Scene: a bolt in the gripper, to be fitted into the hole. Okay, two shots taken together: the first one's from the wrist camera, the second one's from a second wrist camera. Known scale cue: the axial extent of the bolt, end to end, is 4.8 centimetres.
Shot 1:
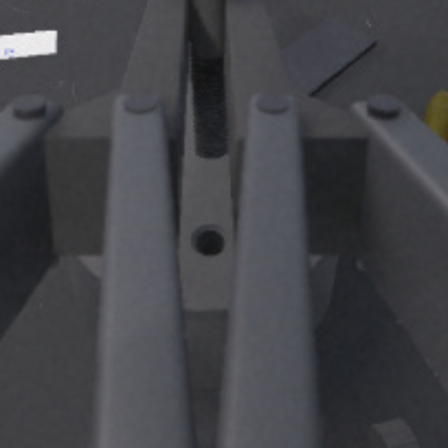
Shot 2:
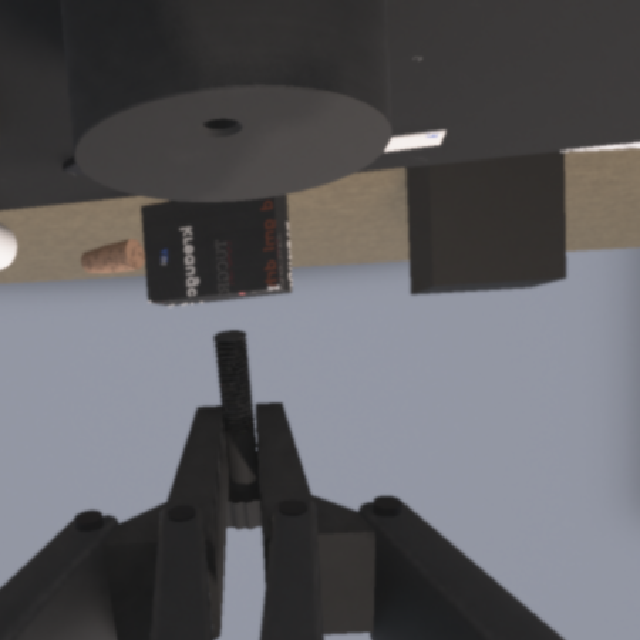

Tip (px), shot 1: (211, 151)
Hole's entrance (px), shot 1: (210, 240)
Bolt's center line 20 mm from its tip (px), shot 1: (208, 69)
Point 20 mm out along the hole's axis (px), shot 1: (209, 194)
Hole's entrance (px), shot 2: (220, 128)
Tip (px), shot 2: (229, 334)
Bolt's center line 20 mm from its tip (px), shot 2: (237, 412)
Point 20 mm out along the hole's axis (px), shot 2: (225, 210)
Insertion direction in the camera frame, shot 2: [-0.06, -0.99, -0.09]
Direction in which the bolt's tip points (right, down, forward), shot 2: [-0.09, -0.90, -0.42]
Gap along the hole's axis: 51.7 mm
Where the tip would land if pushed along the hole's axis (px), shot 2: (214, 104)
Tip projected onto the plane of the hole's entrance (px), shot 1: (212, 283)
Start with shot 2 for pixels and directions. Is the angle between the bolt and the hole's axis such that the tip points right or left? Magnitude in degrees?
2° left
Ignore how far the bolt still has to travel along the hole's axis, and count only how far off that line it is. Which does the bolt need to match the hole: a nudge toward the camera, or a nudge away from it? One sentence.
It needs a nudge away from the camera.
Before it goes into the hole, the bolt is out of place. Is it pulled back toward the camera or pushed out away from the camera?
Pulled back
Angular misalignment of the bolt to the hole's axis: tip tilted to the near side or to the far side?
Near side
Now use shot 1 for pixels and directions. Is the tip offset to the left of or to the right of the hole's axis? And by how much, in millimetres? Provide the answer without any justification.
0.6 mm right
